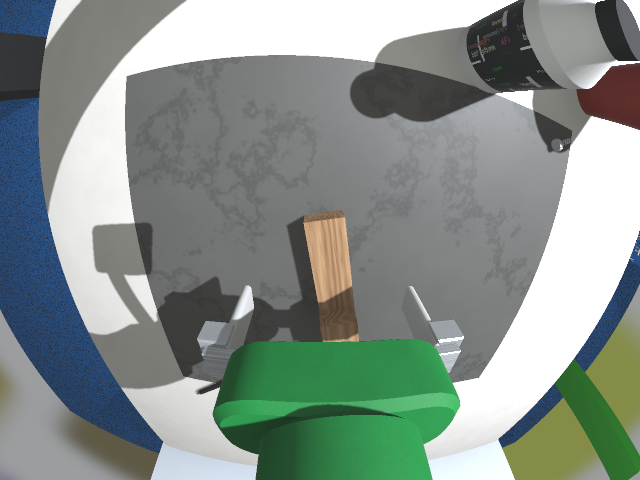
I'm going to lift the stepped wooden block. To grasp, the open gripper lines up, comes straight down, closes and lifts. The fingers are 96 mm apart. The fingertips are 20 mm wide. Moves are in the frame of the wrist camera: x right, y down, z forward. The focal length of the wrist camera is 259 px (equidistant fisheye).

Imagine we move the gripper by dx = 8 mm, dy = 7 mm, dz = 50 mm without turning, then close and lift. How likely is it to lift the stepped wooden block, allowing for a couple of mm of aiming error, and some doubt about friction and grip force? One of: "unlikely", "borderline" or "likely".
likely
